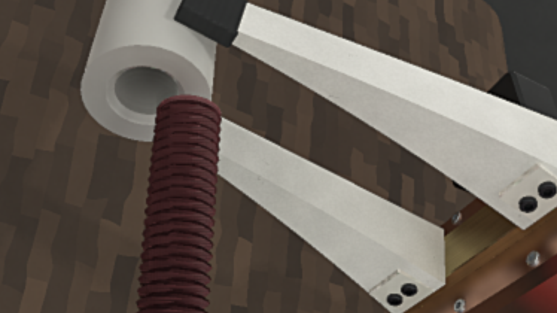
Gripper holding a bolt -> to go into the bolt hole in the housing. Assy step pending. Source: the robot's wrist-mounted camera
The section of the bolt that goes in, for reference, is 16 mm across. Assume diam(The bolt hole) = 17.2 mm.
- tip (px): [189, 110]
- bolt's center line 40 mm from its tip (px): [175, 271]
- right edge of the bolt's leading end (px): [219, 114]
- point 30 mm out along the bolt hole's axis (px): [129, 183]
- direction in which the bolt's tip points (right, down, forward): [0.05, -0.95, 0.32]
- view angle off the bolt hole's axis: 43°
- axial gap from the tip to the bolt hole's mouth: 13.2 mm
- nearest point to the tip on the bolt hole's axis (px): [138, 132]
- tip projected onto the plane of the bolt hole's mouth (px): [193, 75]
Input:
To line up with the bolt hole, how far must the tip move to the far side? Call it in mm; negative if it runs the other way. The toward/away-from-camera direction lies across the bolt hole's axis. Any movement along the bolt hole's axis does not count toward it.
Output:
9.9
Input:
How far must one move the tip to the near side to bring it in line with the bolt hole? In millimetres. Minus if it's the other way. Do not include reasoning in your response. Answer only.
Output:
-9.9
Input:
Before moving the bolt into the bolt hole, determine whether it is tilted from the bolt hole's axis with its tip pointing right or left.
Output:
left
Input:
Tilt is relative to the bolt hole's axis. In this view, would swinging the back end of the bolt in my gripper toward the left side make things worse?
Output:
No
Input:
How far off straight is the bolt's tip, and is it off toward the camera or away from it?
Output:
15°, toward the camera
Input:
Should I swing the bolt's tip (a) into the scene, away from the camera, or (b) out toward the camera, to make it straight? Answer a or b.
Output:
a
